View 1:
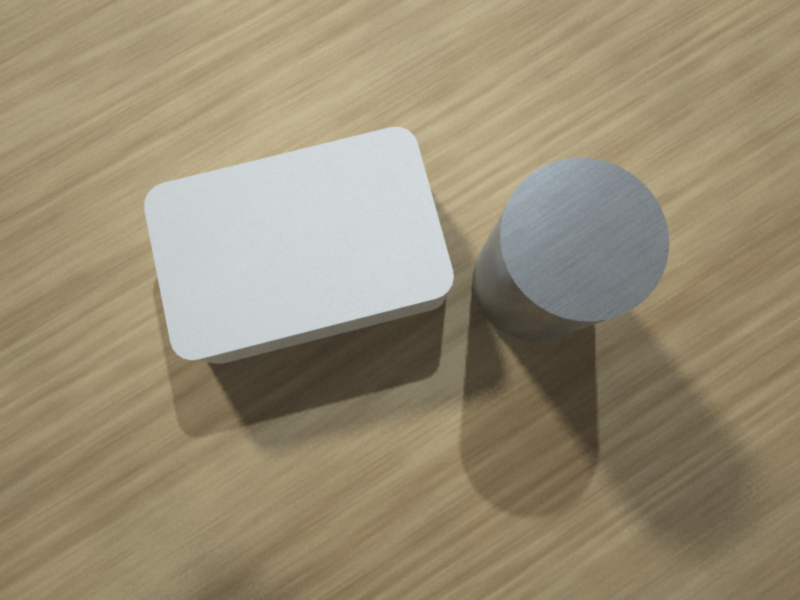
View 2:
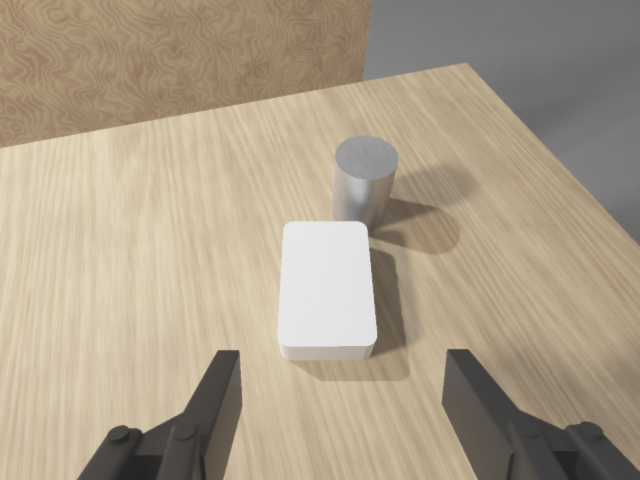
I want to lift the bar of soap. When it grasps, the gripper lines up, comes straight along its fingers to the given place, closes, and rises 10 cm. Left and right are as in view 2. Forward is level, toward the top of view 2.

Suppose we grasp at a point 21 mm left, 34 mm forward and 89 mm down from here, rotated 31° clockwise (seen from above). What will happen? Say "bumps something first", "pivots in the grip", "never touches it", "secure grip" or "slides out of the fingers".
slides out of the fingers
